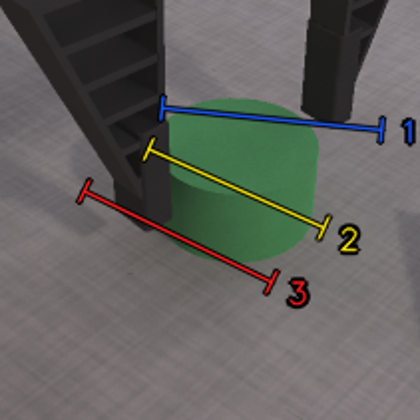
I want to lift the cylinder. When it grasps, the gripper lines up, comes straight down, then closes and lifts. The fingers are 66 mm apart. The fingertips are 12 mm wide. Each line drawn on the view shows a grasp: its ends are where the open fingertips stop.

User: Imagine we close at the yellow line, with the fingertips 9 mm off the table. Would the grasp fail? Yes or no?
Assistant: No
